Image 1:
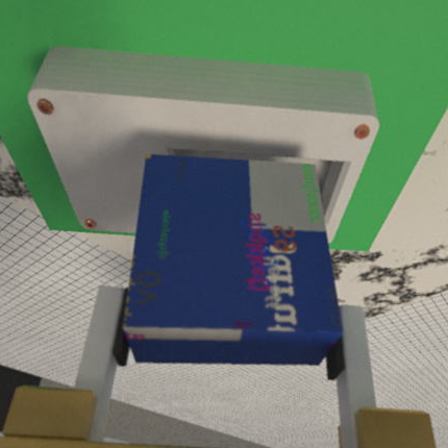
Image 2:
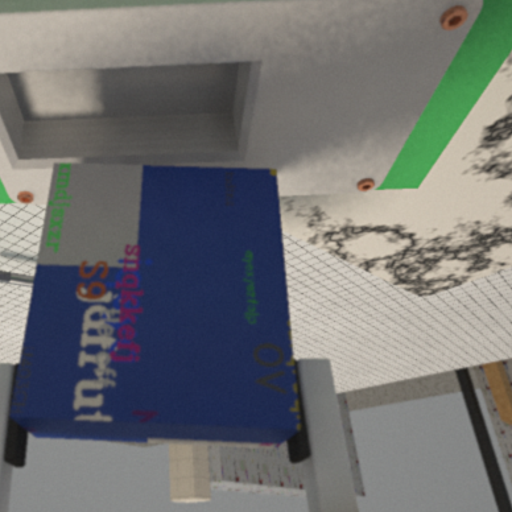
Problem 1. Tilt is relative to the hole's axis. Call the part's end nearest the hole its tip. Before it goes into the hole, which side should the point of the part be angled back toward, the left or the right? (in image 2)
It should be angled back toward the left.
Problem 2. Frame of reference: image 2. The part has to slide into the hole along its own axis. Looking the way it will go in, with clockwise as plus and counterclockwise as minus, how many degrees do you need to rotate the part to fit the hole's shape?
-2°
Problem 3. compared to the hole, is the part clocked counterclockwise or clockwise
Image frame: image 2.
clockwise
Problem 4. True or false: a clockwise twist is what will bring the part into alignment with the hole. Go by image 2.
False
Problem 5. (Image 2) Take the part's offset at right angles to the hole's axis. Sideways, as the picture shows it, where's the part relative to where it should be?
Too far right
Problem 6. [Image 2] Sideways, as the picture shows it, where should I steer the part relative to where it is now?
Further left
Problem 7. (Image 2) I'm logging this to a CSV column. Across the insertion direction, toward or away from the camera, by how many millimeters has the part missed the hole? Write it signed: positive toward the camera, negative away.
-13.4
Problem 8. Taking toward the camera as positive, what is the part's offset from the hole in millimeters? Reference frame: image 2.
-13.4 mm
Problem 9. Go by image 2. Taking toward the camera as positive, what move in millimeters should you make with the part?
13.4 mm
